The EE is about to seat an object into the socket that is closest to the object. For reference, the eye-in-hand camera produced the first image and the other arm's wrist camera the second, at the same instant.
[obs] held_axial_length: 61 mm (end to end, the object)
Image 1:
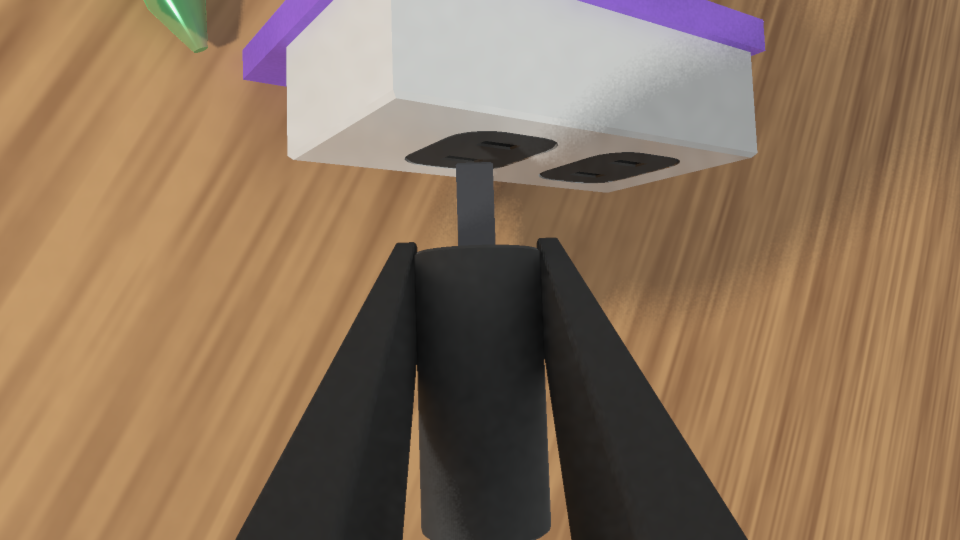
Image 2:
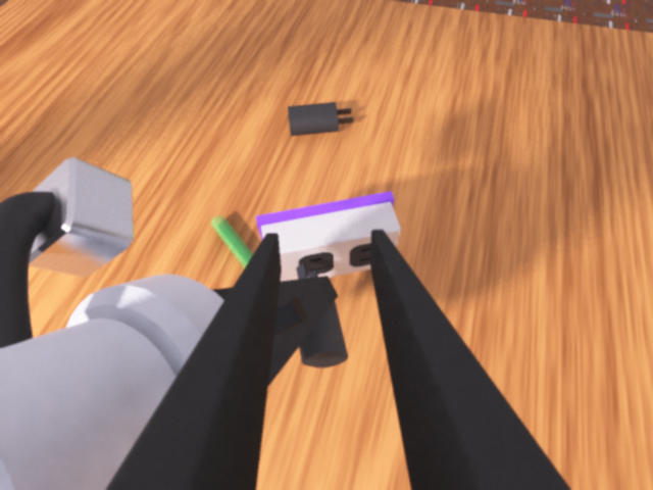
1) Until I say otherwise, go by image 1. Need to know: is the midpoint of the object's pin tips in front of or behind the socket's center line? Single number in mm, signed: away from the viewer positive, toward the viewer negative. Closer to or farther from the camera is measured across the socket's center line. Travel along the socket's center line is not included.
-11.5
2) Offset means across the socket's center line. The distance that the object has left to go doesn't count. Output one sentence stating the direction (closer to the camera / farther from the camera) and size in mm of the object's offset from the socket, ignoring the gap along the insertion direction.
The object is 11.5 mm closer to the camera.
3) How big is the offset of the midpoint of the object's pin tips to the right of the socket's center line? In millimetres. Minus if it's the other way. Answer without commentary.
-1.0
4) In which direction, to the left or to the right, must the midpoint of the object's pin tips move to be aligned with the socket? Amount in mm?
1.0 mm right
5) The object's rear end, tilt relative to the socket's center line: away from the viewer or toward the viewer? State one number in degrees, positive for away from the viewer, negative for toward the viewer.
0
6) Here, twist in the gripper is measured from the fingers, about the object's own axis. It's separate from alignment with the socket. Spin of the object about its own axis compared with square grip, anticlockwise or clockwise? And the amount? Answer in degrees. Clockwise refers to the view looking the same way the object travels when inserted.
0°
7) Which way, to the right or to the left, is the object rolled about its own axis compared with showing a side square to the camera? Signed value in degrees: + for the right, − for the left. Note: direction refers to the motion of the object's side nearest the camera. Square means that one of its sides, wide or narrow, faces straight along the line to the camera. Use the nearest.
0
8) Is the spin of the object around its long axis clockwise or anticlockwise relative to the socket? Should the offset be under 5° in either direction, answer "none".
Anticlockwise
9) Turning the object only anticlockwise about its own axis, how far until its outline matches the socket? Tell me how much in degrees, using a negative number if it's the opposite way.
-34
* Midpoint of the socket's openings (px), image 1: [479, 152]
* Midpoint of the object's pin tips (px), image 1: [474, 170]
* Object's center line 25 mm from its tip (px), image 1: [479, 310]
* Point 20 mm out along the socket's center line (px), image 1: [482, 254]
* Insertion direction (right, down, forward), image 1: [-0.03, -1.00, 0.09]
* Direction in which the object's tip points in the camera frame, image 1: [-0.03, -1.00, 0.09]
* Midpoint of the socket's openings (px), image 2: [316, 264]
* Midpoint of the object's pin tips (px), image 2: [306, 268]
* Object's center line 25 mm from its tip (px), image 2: [313, 303]
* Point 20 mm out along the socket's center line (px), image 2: [322, 291]
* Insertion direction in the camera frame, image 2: [-0.20, -0.82, 0.53]
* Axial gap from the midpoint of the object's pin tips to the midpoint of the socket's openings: 6.1 mm
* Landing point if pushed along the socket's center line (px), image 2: [304, 260]
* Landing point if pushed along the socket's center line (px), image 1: [473, 137]
